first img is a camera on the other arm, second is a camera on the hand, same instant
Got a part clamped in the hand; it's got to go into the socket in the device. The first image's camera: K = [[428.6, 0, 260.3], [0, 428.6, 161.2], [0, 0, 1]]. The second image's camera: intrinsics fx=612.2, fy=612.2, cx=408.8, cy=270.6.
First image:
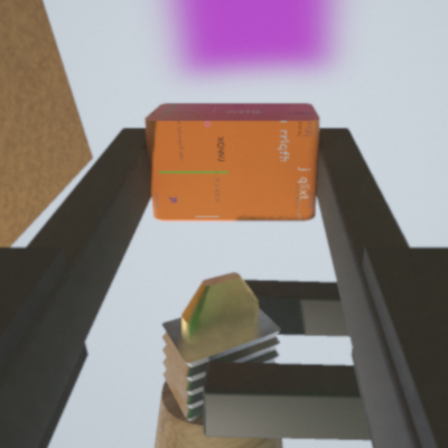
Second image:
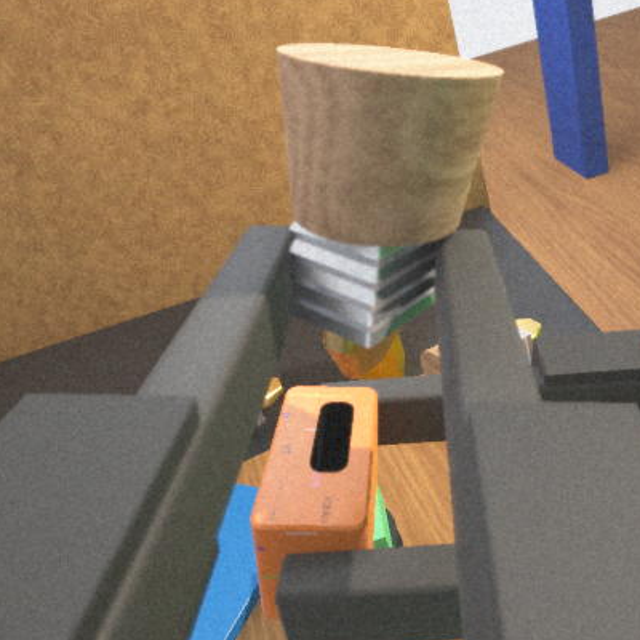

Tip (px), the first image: [221, 278]
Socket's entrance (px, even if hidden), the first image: [222, 207]
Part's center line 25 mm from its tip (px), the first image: [221, 336]
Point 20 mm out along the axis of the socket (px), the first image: [224, 252]
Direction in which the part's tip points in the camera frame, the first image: [0.03, -0.97, -0.23]
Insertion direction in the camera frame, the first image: [0.00, -0.95, -0.32]
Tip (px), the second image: [363, 365]
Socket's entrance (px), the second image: [333, 434]
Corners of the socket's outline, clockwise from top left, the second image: [321, 401], [355, 401], [347, 473], [307, 472]
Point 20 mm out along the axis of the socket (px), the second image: [330, 381]
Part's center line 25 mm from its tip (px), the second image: [371, 288]
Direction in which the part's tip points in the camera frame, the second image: [-0.11, 0.90, 0.41]
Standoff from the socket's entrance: 25.6 mm
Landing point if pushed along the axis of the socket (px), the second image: [364, 434]
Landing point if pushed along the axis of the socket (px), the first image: [219, 218]
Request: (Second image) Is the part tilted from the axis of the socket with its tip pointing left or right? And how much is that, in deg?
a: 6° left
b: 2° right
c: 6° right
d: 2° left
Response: a
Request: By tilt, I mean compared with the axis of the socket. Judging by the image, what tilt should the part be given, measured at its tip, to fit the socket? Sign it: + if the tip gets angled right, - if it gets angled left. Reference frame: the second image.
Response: 6°
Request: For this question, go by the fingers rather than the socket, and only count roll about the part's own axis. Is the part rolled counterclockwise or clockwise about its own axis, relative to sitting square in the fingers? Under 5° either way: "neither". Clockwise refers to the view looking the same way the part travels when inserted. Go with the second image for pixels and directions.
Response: Clockwise
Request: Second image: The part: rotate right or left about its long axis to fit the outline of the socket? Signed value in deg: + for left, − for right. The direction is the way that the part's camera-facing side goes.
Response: -31
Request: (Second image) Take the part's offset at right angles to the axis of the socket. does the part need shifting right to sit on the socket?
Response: no
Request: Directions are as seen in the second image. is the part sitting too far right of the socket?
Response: yes
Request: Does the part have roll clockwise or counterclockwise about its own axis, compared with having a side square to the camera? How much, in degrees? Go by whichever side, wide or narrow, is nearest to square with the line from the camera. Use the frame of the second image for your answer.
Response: 32° clockwise
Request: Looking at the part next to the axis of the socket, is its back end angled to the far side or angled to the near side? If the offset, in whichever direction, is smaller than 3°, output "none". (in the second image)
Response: none
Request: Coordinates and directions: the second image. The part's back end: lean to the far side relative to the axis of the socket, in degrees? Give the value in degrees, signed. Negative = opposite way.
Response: 1
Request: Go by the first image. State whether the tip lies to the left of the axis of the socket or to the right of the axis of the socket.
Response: Left
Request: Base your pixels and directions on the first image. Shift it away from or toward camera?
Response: Away
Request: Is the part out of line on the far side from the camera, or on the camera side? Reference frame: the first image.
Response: On the camera side, 9.6 mm.
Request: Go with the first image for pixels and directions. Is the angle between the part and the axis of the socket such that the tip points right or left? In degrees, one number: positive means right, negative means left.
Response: 2
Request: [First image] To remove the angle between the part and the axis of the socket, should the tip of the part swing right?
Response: No
